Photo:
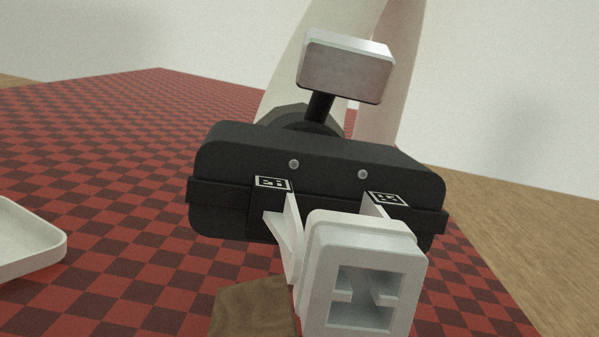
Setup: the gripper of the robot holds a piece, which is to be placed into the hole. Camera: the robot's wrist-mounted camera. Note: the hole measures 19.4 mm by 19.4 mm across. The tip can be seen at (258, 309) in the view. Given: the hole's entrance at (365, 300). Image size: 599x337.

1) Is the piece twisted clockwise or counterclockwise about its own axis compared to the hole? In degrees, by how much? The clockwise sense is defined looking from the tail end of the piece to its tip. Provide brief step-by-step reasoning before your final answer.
Across its tip, its midline runs from (230, 315) to (287, 302)
Matched to the hole, that would run from (229, 305) to (287, 312)
So it's rolled about 21° counterclockwise
So: 21° counterclockwise
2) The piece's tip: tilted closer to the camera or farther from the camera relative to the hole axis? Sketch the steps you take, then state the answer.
Tip at (258, 309)
10 mm back along its center line: (258, 330)
If it were straight, that would be at (258, 333)
The difference has a component of 2.9 px closer to the camera
At about 3.67 px/mm, that's 2.9 / 3.67 = 0.8 mm
Its tail end leans asin(0.8 / 10) = 5° that way, so its tip points farther from the camera
So: farther
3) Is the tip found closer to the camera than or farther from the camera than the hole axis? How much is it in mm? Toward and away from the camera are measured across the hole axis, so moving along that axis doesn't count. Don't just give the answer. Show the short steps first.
Tip at (258, 309), hole at (365, 300)
Gap along the axis ≈ 11.5 mm
Pushed straight in, it lands at (259, 285)
Its miss has a component of 36.4 px closer to the camera
Scale that way ≈ 3.03 px/mm
Offset = 36.4 / 3.03 = 12.0 mm
So: 12.0 mm closer
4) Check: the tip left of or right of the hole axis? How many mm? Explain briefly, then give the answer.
Tip at (258, 309), hole at (365, 300)
Gap along the axis ≈ 11.5 mm
Pushed straight in, it lands at (259, 285)
Its miss has a component of 100.8 px left
Scale that way ≈ 3.44 px/mm
Offset = 100.8 / 3.44 = 29.3 mm
So: 29.3 mm left
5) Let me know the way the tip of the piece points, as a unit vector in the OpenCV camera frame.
[-0.10, -0.18, 0.98]
